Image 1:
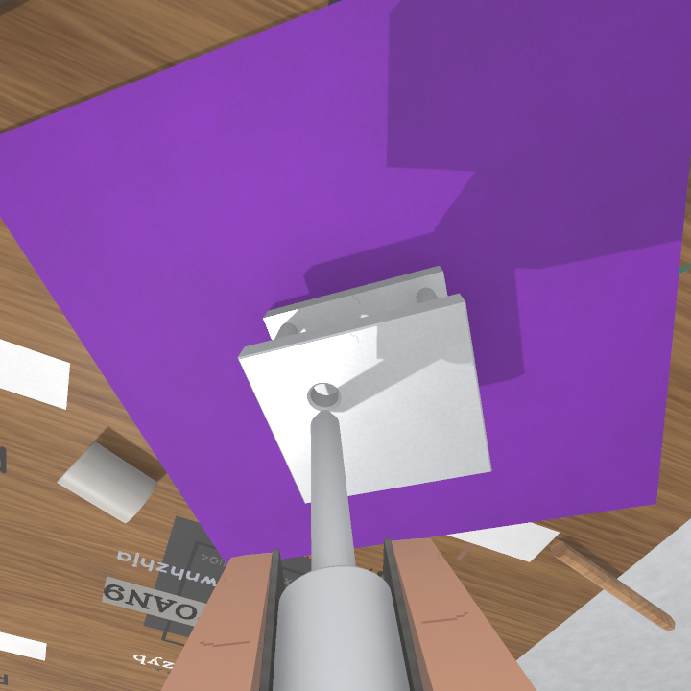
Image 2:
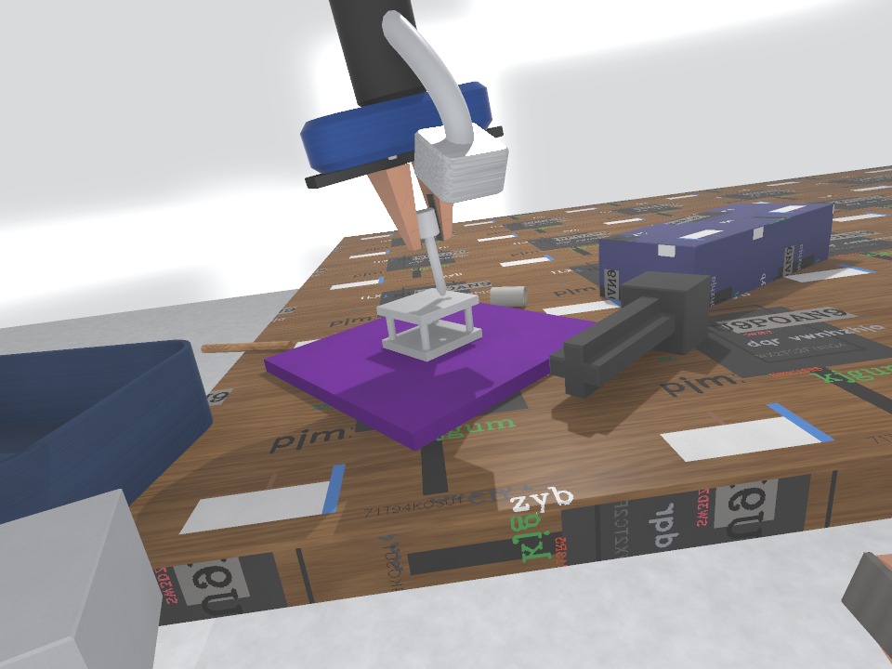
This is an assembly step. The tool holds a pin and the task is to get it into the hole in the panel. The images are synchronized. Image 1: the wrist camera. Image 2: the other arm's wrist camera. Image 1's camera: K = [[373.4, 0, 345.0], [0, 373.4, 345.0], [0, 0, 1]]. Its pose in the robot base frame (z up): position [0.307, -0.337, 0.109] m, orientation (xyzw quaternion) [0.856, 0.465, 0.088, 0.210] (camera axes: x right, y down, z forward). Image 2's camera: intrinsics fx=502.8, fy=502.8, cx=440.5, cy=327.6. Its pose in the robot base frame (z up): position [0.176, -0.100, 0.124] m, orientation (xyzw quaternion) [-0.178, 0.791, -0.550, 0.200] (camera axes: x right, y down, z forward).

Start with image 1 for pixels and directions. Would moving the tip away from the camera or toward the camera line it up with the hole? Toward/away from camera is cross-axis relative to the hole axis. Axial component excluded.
Toward
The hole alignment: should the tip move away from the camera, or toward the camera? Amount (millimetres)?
3.3 mm toward
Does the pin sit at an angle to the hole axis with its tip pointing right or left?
Left
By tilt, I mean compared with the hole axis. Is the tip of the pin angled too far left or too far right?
Too far left
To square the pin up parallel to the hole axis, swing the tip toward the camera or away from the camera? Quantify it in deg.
2° toward
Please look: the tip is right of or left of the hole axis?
Right
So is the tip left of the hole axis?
No
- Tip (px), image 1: [324, 414]
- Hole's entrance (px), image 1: [324, 397]
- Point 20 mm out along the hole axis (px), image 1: [313, 460]
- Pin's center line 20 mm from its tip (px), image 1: [328, 481]
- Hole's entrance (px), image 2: [446, 298]
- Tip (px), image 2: [443, 295]
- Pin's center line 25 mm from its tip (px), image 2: [434, 258]
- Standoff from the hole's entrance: 1.8 mm
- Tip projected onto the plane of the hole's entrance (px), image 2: [443, 297]
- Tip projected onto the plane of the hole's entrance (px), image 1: [325, 409]
